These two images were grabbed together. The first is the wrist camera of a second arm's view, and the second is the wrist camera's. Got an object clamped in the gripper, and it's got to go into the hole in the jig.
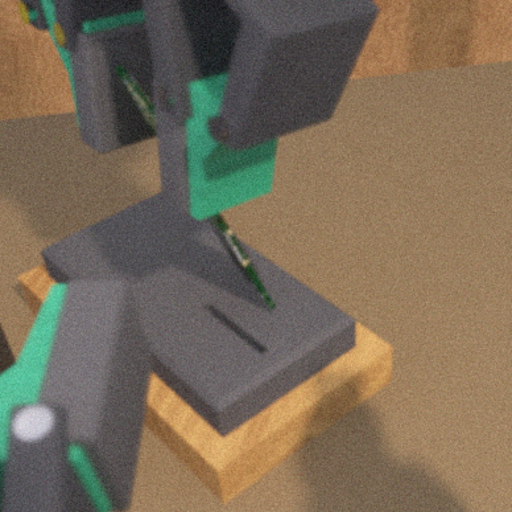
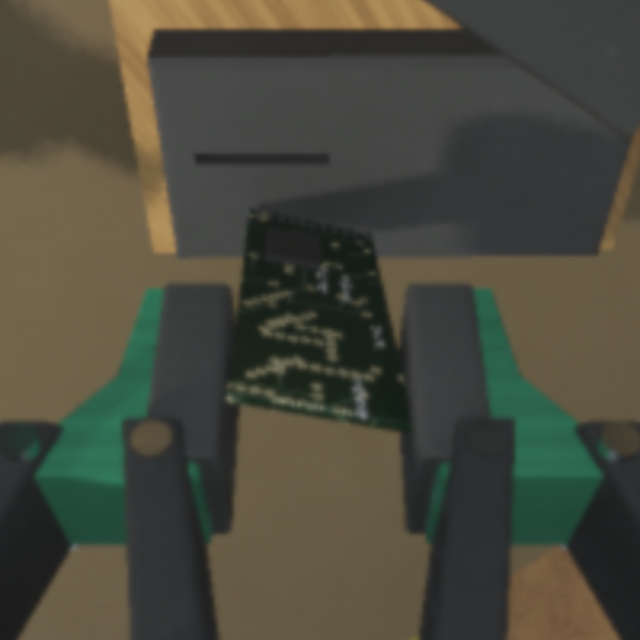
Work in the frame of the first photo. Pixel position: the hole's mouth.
(234, 327)

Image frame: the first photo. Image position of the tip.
(253, 282)

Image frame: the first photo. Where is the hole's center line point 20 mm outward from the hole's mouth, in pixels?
(225, 265)

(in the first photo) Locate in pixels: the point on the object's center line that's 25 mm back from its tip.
(216, 221)

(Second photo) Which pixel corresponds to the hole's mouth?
(262, 159)

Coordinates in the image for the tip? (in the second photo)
(310, 224)

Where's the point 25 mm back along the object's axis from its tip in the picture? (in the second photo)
(313, 278)

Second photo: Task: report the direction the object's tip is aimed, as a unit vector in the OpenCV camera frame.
[-0.03, -0.45, 0.89]

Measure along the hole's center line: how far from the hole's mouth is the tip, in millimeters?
2.1 mm

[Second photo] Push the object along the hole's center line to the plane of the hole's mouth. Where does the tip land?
(310, 217)

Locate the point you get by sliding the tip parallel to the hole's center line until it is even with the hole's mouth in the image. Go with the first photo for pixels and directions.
(254, 288)

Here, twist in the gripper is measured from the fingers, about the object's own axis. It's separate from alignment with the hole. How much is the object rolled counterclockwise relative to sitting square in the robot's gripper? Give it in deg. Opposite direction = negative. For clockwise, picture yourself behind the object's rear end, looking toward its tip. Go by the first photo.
-13

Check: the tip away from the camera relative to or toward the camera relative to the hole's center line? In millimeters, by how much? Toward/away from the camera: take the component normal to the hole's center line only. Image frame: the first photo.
14.3 mm away

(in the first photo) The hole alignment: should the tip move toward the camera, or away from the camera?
toward

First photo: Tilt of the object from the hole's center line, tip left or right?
right

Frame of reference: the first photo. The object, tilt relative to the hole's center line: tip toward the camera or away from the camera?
away

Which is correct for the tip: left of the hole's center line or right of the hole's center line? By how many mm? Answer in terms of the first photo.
6.4 mm right

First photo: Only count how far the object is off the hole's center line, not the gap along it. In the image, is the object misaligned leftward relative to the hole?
No

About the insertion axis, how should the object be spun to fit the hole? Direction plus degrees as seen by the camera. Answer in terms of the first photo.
CCW 13°

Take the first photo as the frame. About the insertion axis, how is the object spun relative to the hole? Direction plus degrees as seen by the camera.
CW 13°
